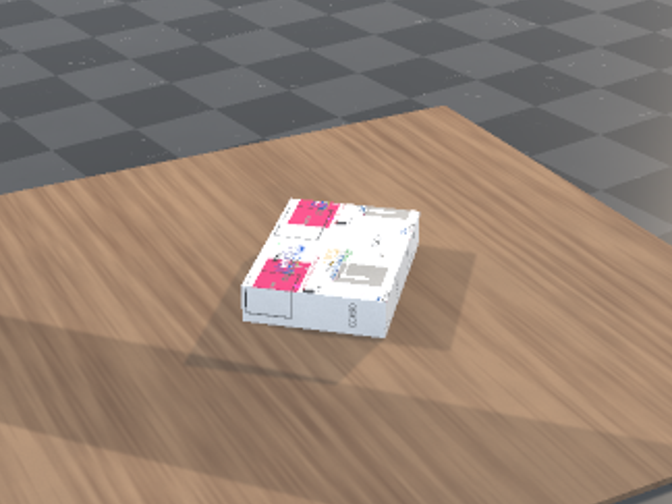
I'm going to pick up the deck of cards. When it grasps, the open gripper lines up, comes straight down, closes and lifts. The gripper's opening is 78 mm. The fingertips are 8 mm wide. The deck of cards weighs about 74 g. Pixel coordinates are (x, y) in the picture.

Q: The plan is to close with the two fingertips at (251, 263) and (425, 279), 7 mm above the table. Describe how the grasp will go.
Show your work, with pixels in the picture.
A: Way in: clear.
The fingers overlap it by 10 mm from their tips.
Width at the pads: 61 mm
Once gripped, the pads press on it head-on.
Weight: about 74 g
Center of mass: (334, 263), 4 mm horizontally from the middle of where it's gripped
The pads can hold that.
Answer: It's held firmly, and lifts cleanly.
